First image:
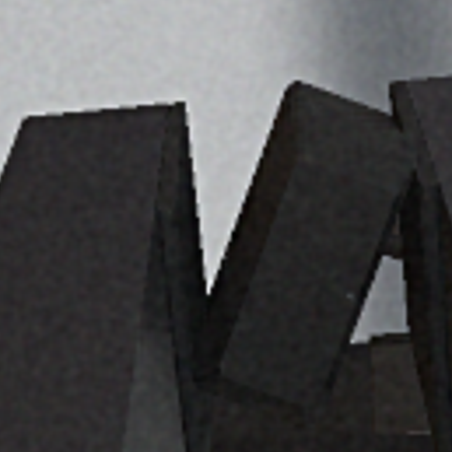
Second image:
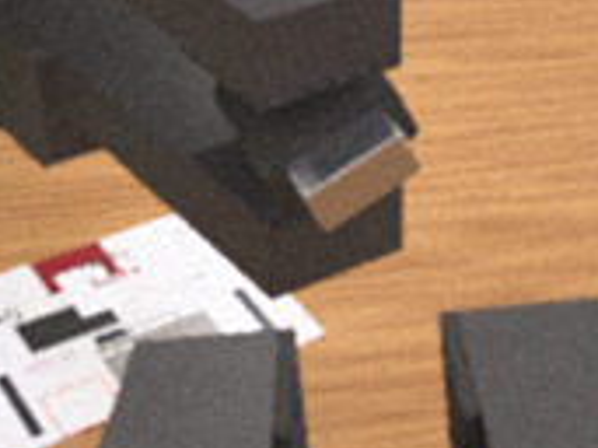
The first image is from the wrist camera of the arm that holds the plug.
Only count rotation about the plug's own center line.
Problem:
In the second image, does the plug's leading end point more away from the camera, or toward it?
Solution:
toward
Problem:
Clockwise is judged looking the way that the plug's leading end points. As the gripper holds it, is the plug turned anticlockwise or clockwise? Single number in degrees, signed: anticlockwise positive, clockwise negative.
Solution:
-26
